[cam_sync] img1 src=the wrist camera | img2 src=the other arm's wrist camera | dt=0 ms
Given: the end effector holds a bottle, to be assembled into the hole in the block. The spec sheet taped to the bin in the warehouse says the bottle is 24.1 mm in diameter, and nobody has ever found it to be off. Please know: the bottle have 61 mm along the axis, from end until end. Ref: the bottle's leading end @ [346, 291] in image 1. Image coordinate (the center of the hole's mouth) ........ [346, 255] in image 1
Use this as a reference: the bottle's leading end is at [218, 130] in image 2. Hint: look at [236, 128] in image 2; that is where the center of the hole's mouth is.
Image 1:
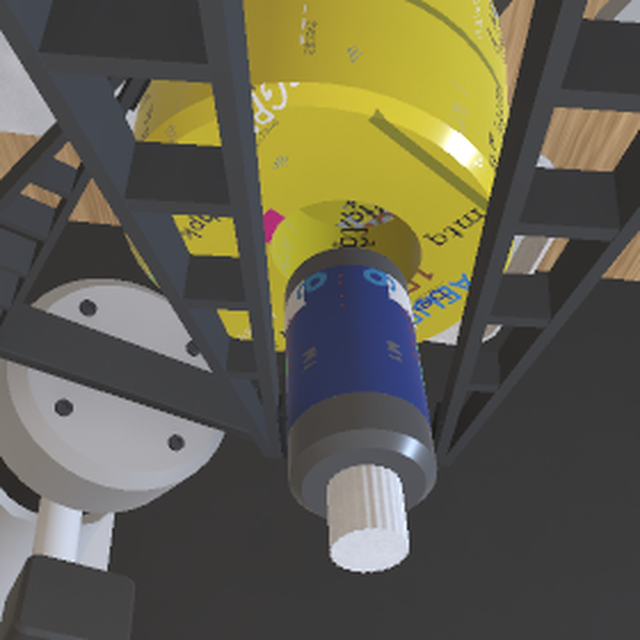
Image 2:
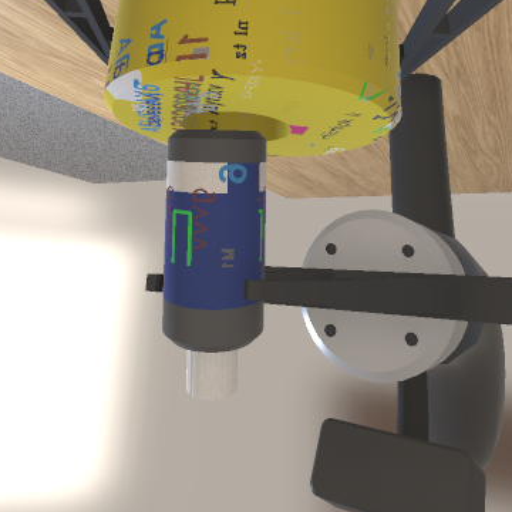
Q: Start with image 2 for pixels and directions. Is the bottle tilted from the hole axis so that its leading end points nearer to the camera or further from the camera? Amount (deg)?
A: nearer, 14 degrees

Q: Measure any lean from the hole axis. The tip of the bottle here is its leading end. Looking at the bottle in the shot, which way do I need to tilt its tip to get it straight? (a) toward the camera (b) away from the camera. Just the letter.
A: b

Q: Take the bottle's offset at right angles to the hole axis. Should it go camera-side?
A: No.

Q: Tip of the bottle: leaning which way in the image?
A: Left
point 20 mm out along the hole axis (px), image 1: [341, 343]
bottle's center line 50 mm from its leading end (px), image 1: [364, 494]
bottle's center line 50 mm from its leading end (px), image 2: [212, 340]
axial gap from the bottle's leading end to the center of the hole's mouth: 2.7 mm
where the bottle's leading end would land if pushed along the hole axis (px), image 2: [218, 120]
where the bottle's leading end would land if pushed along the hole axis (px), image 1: [346, 280]

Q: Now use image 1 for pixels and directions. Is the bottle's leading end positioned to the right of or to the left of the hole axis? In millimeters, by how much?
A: right, 0.3 mm

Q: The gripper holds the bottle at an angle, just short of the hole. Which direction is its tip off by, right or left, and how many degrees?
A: Left, 5 degrees

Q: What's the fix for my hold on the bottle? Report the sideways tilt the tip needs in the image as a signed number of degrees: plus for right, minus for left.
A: 5°
